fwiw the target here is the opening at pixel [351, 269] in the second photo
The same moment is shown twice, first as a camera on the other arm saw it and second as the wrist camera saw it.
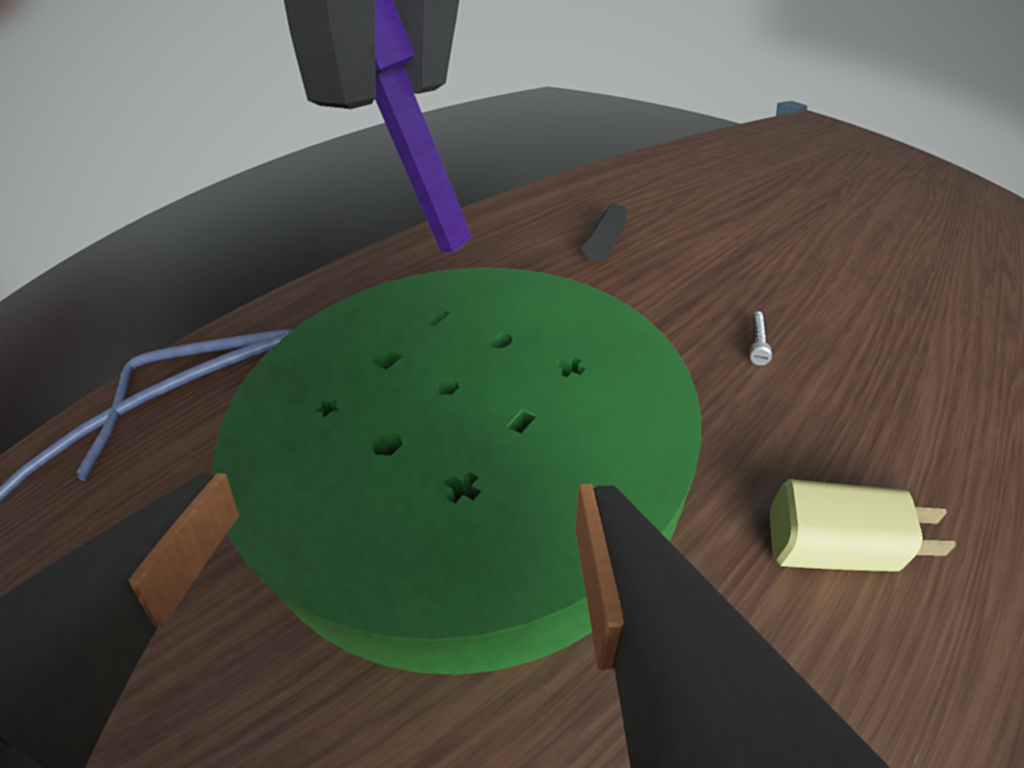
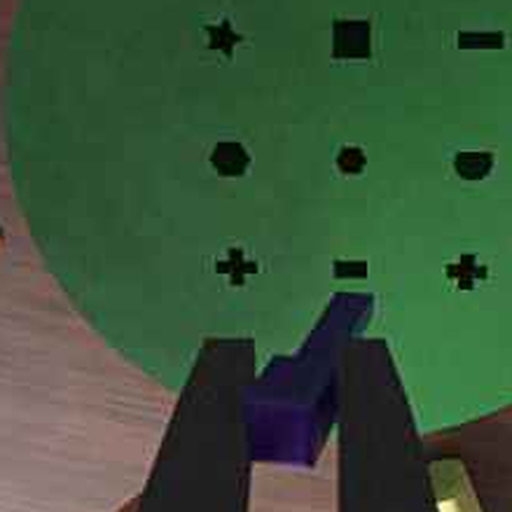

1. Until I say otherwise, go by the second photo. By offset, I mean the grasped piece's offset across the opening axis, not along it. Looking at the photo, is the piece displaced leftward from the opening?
No

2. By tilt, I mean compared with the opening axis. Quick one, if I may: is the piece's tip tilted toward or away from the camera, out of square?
Away

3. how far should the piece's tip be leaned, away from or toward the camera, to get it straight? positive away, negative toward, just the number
-11°

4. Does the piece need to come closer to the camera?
No.

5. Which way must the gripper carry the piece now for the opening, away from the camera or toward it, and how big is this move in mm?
Away from the camera, 18.4 mm.

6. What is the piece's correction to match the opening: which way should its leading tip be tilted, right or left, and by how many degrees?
Left, 8 degrees
